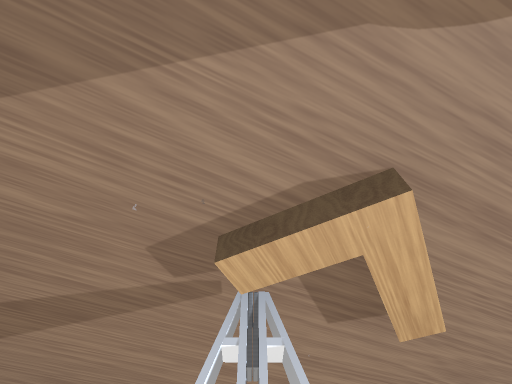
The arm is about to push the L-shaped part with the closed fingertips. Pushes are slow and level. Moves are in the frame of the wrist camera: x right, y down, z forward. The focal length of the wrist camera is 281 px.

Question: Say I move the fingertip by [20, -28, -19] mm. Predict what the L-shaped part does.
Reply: It slides, and turns clockwise by about 20° (seen from above).

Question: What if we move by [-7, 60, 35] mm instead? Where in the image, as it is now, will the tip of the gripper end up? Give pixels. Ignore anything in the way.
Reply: [242, 379]

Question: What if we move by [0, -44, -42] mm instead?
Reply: [251, 207]

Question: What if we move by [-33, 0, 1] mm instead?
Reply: [181, 298]

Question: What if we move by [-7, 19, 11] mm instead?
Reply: [239, 327]

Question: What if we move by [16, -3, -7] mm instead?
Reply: [289, 297]

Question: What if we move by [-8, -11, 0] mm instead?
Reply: [236, 275]
